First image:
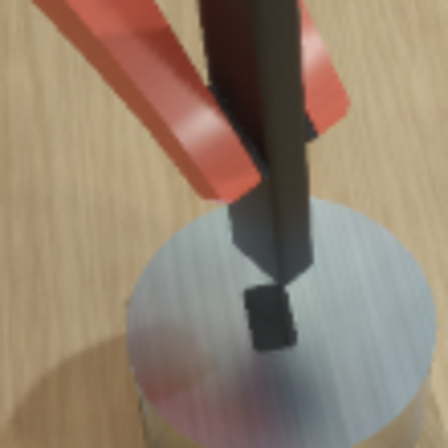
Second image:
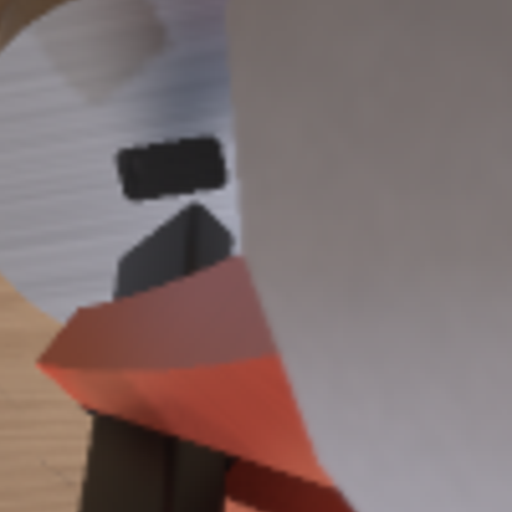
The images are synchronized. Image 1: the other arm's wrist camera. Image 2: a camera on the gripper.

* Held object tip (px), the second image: (175, 251)
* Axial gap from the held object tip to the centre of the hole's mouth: 0.0180 m
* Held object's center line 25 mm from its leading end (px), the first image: (262, 154)
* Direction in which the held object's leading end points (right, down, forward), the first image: [0.05, 0.52, 0.85]
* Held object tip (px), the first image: (272, 251)
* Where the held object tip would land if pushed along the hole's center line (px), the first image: (276, 309)
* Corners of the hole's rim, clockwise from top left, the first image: (240, 288), (285, 280), (299, 346), (254, 354)
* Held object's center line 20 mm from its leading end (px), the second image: (166, 347)
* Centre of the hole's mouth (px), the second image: (171, 169)

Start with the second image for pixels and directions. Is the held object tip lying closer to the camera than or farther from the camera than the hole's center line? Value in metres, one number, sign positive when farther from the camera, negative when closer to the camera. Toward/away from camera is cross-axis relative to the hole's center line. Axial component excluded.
0.0010
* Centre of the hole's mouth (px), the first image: (270, 316)
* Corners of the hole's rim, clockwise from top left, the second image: (112, 150), (219, 133), (230, 188), (126, 203)
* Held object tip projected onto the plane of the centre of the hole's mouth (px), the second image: (184, 177)
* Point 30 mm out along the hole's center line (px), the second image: (155, 300)

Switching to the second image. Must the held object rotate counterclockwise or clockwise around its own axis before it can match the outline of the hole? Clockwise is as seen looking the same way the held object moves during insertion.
Clockwise
